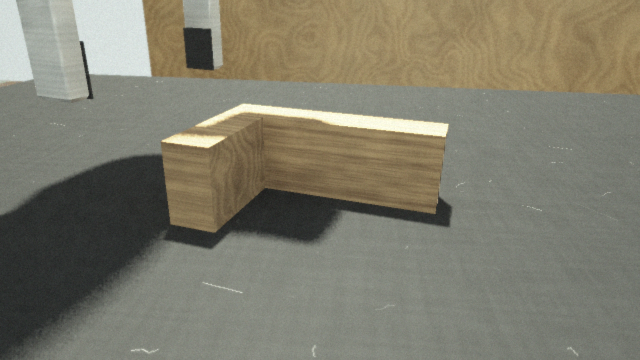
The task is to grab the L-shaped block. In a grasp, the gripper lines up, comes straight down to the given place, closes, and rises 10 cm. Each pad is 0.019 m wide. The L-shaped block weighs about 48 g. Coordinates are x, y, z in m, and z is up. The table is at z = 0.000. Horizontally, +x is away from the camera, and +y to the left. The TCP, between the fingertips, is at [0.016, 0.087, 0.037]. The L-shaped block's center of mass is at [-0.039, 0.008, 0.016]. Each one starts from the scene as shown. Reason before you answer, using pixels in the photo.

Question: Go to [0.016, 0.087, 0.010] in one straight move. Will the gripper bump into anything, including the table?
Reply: Path of the gripper's tip: [148, 80] to [154, 132]
Height above the table: 0.037 m to 0.010 m
Nothing is in the way.
Answer: No

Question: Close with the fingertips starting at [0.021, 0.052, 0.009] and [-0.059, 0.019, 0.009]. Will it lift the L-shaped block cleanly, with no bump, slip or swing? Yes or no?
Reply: Open fingertips: [222, 132] and [267, 194]
Their height above the table: 0.009 m
Way in: clear.
The fingers overlap it by 0.023 m from their tips.
Width at the pads: 0.037 m
Once gripped, the pads press on it about 20° from head-on.
Weight: about 48 g
Center of mass: [298, 158], 0.025 m horizontally from the middle of where it's gripped
The pads can hold that.
Answer: Yes
